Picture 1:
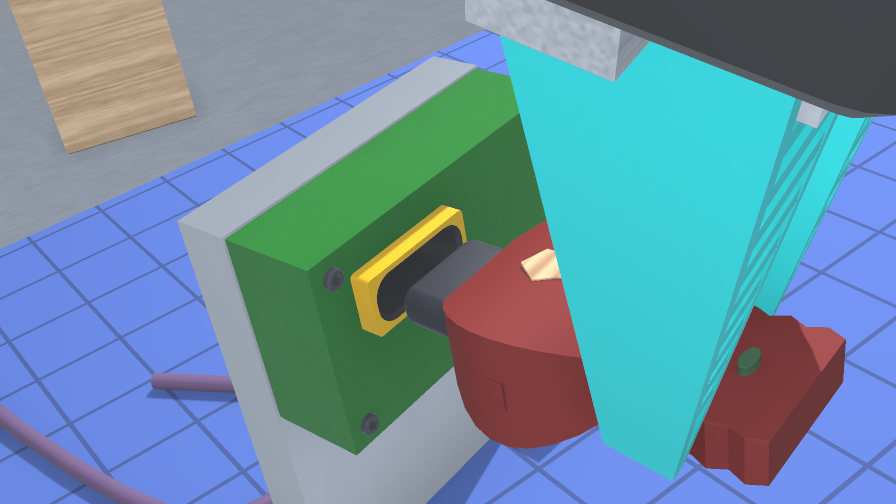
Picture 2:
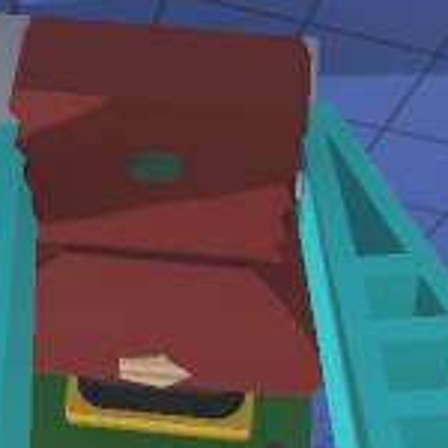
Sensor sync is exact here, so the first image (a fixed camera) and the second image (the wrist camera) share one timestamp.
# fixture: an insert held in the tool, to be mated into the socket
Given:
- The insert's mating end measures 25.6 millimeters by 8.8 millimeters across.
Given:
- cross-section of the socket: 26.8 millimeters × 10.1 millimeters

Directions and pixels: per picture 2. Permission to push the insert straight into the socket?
Yes. It's lined up and straight, so guide it straight in.
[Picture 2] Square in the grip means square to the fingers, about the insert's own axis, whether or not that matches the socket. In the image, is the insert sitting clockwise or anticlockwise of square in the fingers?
clockwise
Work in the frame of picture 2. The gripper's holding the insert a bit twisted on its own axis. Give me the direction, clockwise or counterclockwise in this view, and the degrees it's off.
Clockwise, 9°
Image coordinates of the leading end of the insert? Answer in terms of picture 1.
(442, 279)
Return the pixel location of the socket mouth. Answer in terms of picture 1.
(421, 272)
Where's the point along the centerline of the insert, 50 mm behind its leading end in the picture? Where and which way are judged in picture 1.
(643, 351)
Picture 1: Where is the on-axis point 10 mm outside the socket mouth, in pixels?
(456, 284)
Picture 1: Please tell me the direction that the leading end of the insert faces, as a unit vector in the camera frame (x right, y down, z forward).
[-0.77, -0.26, 0.59]
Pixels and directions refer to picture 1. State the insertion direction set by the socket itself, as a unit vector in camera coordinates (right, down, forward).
[-0.77, -0.26, 0.59]
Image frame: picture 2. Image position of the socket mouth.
(161, 380)
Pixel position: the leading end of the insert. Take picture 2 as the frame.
(161, 366)
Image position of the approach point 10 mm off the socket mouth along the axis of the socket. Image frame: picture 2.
(161, 356)
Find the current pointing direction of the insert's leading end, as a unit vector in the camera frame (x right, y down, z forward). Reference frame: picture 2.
[0.01, 0.53, 0.85]
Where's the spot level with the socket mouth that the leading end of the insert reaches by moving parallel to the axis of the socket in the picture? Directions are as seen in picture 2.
(161, 379)
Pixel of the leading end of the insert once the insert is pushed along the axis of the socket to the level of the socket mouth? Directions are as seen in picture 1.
(422, 272)
